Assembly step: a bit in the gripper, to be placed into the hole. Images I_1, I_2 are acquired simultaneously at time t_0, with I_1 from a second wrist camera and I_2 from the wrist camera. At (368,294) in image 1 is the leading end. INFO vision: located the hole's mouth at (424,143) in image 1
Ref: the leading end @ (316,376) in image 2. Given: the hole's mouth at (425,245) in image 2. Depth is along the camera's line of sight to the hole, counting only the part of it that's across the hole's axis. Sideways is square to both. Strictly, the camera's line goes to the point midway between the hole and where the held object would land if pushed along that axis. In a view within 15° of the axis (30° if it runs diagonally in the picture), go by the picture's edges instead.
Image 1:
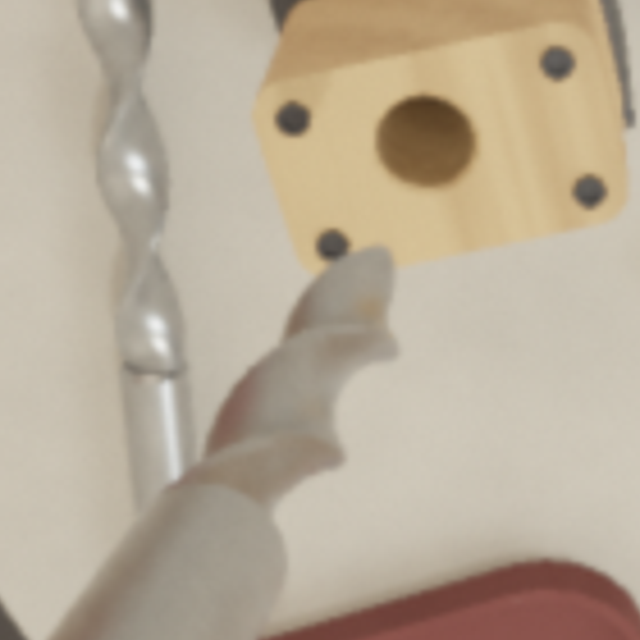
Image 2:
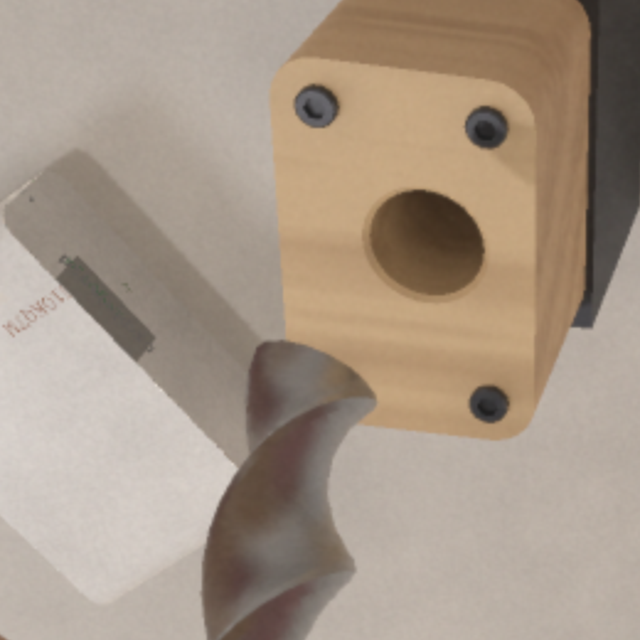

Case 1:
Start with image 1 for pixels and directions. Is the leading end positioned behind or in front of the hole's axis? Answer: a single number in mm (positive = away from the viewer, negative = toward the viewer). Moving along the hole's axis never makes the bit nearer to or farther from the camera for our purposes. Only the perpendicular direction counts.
2.4

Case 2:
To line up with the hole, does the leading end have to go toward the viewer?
yes

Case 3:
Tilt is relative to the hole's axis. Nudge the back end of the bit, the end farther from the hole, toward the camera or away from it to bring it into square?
Away from it

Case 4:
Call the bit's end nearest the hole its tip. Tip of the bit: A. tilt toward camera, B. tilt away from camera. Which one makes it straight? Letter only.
A

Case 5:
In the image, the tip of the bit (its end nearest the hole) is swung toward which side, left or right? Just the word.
right

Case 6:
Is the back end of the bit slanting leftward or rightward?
It slants leftward.
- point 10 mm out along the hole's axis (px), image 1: (420,172)
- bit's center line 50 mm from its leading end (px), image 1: (272,451)
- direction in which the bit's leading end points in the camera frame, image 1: [-0.02, -0.22, 0.97]
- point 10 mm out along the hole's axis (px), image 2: (404,281)
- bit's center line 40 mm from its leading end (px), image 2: (275,592)
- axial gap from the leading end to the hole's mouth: 41.3 mm
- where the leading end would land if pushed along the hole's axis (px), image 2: (418,212)
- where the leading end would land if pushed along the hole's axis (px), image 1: (396,154)

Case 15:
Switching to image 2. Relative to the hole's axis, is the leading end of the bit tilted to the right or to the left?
left

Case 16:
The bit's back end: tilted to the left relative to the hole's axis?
no
